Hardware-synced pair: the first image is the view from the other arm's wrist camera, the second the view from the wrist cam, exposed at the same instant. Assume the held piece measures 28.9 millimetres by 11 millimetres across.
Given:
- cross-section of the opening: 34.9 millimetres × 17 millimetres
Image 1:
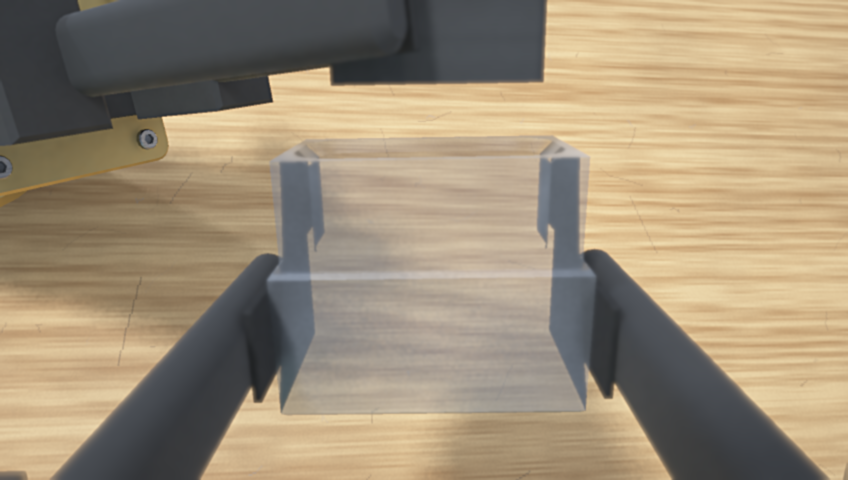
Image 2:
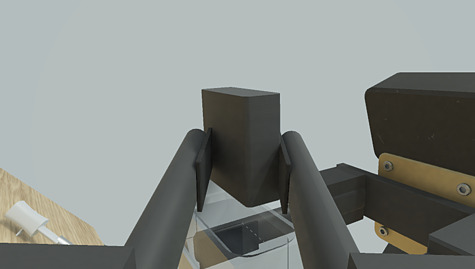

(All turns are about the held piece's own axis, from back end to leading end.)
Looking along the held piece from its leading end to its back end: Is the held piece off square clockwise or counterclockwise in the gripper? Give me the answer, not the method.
Clockwise

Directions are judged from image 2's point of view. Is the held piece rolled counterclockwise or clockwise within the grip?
Counterclockwise

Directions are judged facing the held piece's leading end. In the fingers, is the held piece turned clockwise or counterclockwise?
Clockwise
